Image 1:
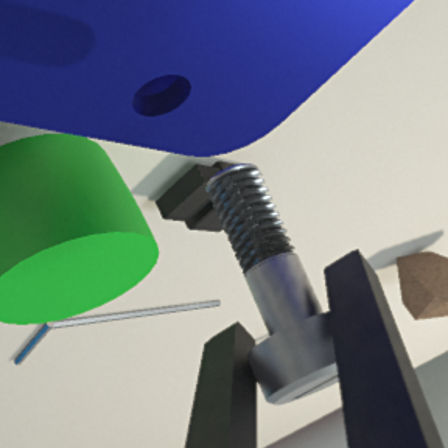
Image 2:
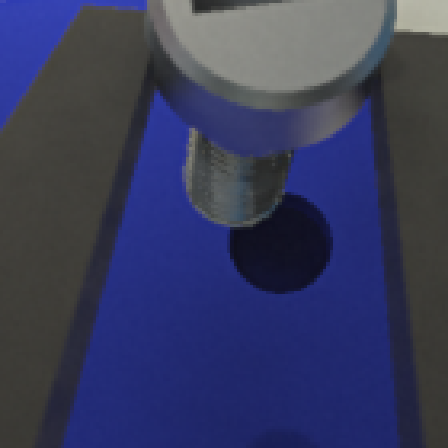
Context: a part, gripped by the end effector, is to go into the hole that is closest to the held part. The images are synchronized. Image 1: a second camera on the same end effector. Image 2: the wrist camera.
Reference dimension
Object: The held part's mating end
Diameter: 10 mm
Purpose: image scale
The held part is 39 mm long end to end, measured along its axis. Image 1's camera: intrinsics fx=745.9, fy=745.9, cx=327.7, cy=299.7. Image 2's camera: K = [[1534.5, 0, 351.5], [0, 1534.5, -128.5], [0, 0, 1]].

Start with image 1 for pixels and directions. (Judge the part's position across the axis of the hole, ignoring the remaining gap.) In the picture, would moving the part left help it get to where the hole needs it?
Yes
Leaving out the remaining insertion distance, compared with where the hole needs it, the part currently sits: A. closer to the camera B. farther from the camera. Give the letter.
A
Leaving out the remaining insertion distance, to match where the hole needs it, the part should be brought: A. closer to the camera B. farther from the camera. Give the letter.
B
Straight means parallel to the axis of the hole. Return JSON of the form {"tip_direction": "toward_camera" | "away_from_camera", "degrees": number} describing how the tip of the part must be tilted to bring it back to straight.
{"tip_direction": "away_from_camera", "degrees": 3}
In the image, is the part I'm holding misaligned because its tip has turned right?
Yes
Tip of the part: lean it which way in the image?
Left
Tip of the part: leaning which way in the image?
Right
